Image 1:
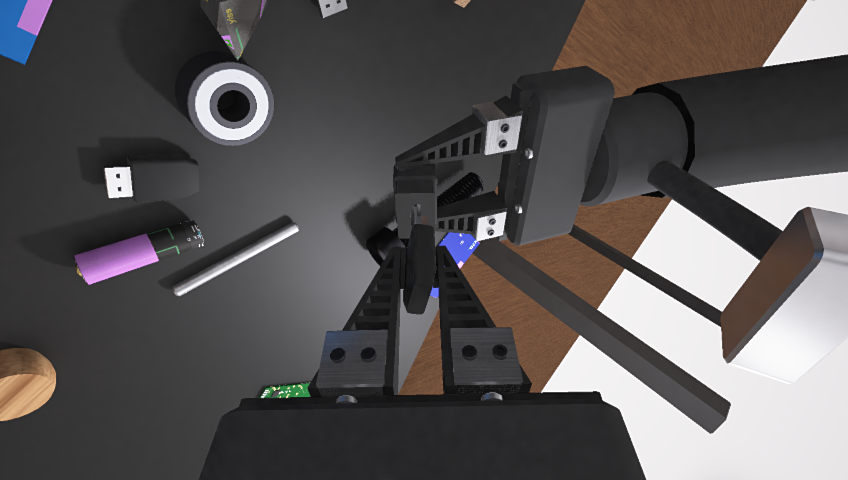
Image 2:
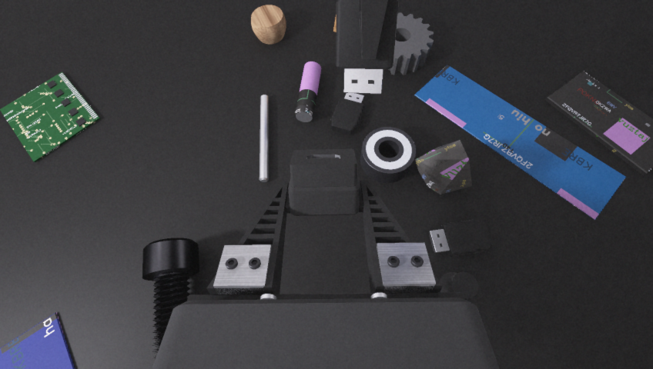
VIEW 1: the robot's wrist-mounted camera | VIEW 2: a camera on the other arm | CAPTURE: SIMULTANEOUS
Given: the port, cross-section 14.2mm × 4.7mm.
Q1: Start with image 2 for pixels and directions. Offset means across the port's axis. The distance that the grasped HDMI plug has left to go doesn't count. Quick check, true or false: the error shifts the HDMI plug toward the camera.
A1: True
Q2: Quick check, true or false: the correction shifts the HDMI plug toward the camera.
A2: False
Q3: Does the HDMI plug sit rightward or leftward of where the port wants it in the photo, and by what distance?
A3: Rightward, 15.9 mm
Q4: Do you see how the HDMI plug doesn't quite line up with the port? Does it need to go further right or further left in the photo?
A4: It needs to go further left.
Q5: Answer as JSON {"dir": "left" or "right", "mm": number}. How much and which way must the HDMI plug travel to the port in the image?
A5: {"dir": "left", "mm": 15.9}
